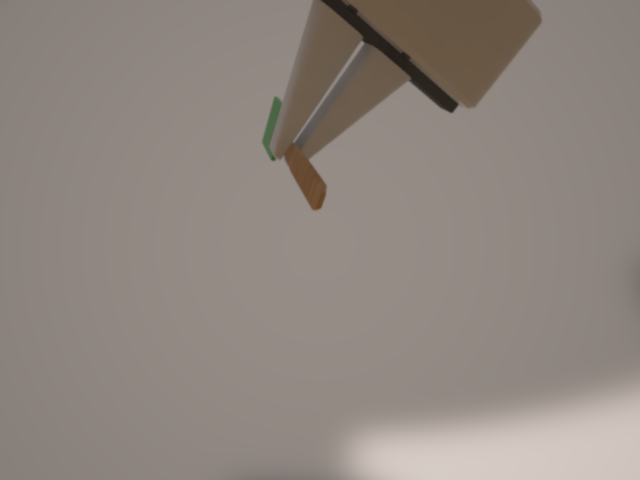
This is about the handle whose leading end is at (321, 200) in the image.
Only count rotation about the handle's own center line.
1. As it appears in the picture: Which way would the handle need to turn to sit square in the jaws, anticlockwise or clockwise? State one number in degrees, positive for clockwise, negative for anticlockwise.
18

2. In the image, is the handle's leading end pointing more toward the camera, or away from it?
toward
